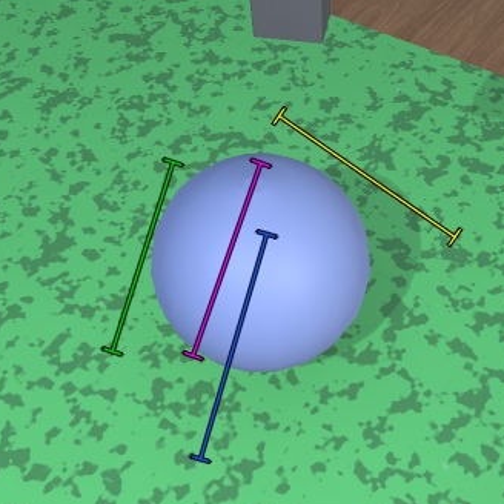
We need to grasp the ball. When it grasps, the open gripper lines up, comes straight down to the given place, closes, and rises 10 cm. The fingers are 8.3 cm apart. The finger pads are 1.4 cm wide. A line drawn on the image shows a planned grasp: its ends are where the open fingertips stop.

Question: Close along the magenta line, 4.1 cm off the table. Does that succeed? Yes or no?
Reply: Yes
